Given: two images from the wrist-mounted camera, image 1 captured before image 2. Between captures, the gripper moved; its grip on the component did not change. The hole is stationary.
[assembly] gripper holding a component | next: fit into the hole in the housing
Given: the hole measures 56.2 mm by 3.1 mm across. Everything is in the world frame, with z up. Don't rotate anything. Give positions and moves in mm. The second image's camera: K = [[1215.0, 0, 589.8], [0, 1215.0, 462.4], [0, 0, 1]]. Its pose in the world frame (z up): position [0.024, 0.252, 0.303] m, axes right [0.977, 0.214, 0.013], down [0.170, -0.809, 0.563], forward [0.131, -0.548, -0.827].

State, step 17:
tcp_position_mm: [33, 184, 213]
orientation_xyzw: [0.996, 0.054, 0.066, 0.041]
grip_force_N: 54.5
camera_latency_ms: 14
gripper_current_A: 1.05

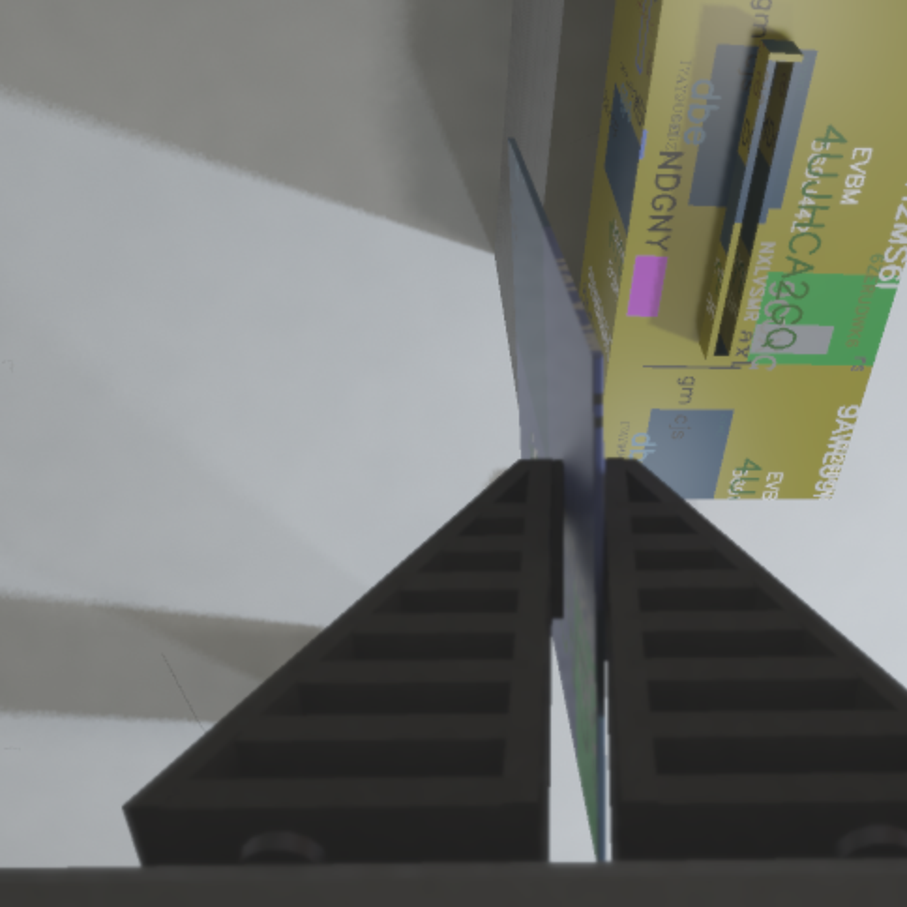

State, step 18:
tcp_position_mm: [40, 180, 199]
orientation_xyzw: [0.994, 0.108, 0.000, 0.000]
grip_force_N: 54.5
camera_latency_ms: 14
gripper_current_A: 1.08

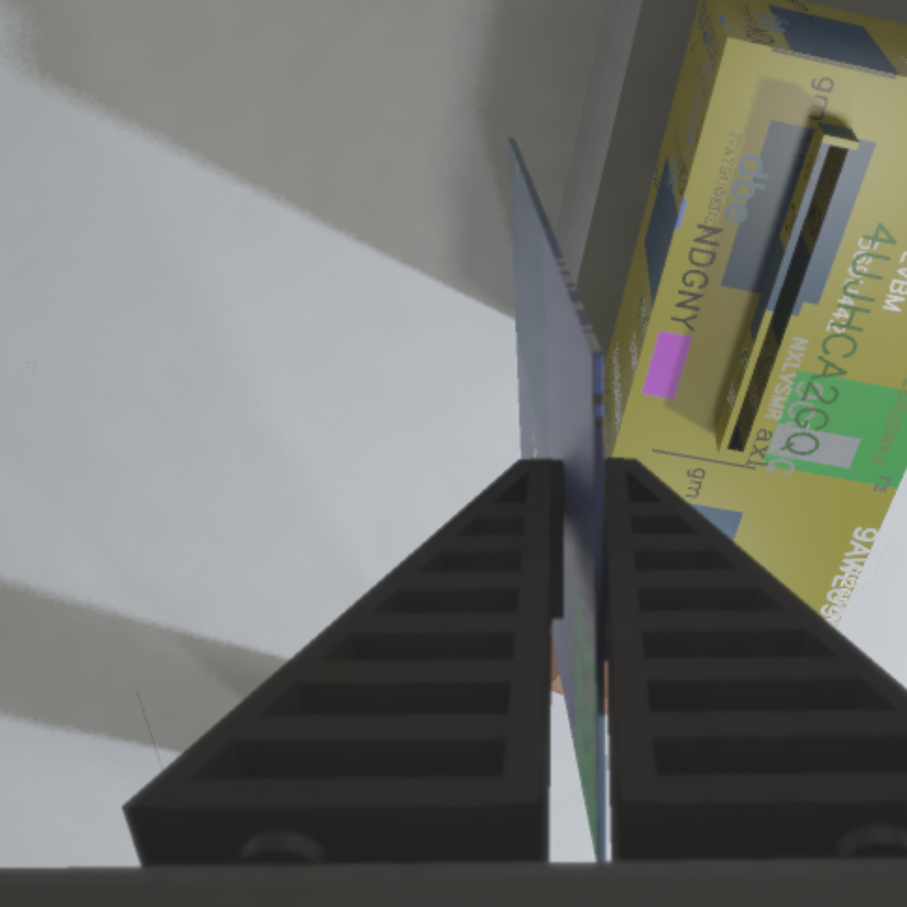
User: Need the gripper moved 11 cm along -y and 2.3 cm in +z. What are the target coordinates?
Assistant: [40, 70, 222]

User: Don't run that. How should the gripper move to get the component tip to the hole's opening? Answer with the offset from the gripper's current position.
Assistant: [43, 4, -13]
